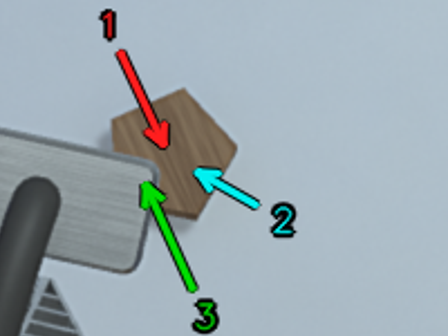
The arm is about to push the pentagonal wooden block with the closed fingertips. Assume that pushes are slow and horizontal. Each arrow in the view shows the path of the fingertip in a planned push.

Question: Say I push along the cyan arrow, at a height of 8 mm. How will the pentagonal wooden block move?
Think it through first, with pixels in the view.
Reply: The push goes from [255, 204] to [198, 172].
In the view, it goes mostly left.
The center of mass is at [169, 156].
The push's line passes through the center of mass.
Pushing left, through the center of mass, slides it with almost no turn.
Answer: It slides along with almost no turn.
